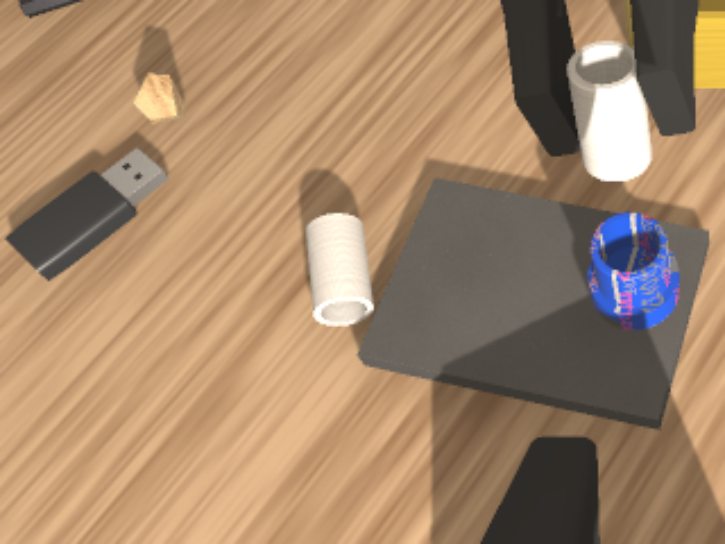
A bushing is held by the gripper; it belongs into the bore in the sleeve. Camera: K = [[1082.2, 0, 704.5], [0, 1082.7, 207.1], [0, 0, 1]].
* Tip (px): [617, 155]
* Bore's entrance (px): [628, 244]
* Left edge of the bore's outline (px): [597, 249]
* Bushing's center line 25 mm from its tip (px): [604, 65]
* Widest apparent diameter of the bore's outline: 64 px
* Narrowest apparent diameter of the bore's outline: 54 px
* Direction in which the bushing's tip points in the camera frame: [0.04, 0.65, 0.76]
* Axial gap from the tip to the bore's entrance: 35 mm
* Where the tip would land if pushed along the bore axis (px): [630, 241]
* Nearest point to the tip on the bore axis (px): [616, 158]
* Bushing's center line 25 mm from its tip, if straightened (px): [606, 79]

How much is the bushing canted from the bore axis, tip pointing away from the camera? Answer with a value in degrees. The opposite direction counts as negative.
-8

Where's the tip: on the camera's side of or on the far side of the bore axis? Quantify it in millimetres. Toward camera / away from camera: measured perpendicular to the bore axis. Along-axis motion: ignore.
Far side, 1 mm

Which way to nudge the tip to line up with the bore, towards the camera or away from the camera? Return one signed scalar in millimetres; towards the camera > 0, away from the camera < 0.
1
